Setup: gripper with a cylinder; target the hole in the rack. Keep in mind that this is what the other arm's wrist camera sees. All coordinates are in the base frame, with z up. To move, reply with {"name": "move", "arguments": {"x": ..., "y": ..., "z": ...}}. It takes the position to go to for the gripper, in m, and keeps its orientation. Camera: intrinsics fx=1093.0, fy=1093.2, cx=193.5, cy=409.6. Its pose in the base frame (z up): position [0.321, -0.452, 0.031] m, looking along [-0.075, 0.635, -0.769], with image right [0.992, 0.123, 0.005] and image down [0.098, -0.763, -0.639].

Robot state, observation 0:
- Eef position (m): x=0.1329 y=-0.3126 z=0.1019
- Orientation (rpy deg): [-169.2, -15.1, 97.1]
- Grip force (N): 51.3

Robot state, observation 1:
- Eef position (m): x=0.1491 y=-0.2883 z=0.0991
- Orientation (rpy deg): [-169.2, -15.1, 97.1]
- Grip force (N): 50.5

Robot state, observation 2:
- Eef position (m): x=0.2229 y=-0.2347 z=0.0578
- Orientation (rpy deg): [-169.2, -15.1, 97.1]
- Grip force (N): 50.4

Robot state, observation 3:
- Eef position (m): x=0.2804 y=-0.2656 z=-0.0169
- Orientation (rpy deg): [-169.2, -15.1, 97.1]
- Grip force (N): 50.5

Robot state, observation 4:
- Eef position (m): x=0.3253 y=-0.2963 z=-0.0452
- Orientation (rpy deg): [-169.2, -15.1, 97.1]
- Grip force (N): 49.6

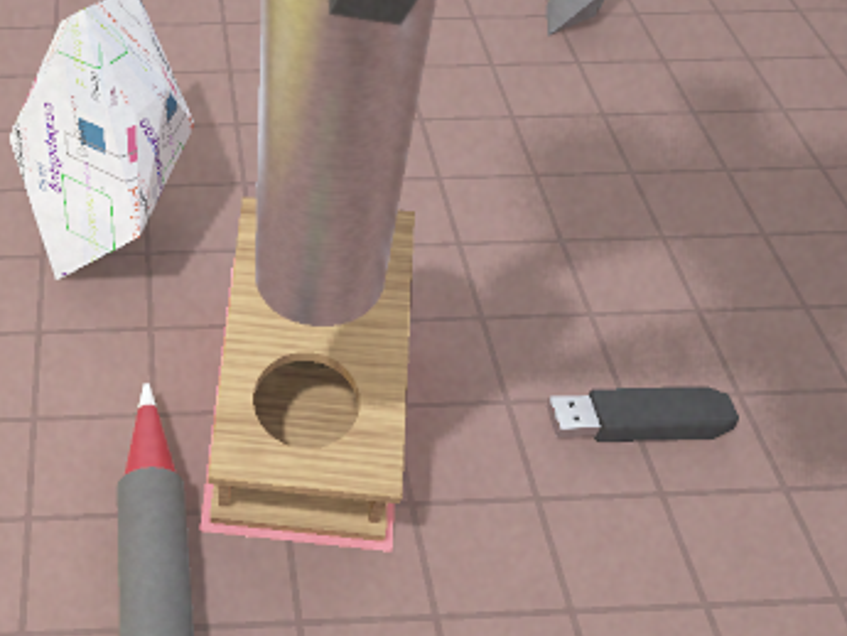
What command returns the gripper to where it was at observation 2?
{"name": "move", "arguments": {"x": 0.2229, "y": -0.2347, "z": 0.0578}}

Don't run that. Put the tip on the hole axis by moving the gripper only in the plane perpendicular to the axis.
{"name": "move", "arguments": {"x": 0.3266, "y": -0.2959, "z": -0.0451}}

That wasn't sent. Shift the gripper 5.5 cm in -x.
{"name": "move", "arguments": {"x": 0.2703, "y": -0.2963, "z": -0.0452}}

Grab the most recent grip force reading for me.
49.6 N
